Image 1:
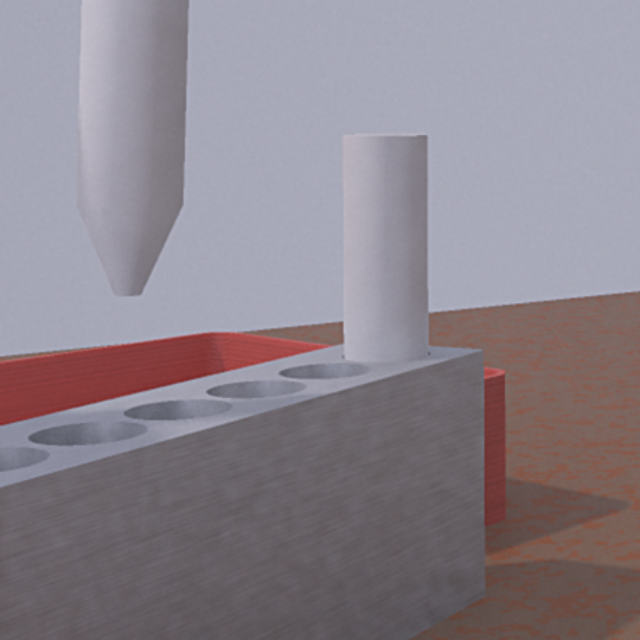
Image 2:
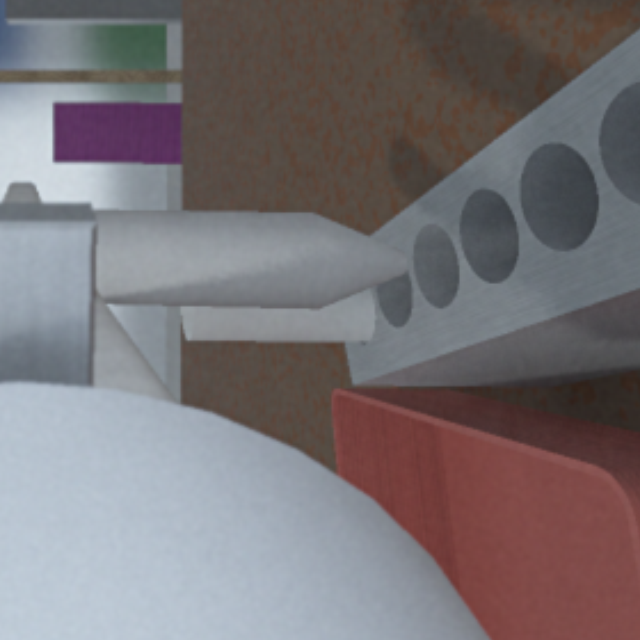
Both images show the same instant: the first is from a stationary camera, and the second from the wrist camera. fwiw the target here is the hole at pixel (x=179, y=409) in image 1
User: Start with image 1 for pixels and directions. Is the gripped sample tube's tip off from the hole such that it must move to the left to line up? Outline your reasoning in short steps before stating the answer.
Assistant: Tip at [127, 294], hole at [179, 409]
Gap along the axis ≈ 28.1 mm
Pushed straight in, it lands at [128, 411]
Its miss has a component of 50.6 px to the left
Scale that way ≈ 4.42 px/mm
Offset = 50.6 / 4.42 = 11.4 mm
So: No
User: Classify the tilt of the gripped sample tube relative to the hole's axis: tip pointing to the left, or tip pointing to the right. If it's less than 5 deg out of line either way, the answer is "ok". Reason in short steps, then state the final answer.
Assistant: Tip at [127, 294]
50 mm back along its center line: [133, 86]
If it were straight, that would be at [126, 86]
The difference has a component of 6.8 px to the right
At about 4.45 px/mm, that's 6.8 / 4.45 = 1.5 mm
Its back end leans asin(1.5 / 50) = 2° that way, so its tip points to the left
So: ok
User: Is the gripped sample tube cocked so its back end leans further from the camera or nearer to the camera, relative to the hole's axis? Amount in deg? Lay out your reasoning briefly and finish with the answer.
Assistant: If it were straight, the gripped sample tube would be seen about 83° from end-on
It's seen about 84° from end-on
Its back end leans 84 - 83 = 1° further from the camera, so its tip points nearer to the camera
So: Further, 1 deg
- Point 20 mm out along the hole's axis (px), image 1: [178, 326]
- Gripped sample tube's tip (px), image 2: [401, 262]
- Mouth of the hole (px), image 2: [487, 235]
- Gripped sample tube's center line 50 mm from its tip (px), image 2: [202, 258]
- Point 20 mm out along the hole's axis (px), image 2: [412, 234]
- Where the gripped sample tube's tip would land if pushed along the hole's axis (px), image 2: [513, 263]
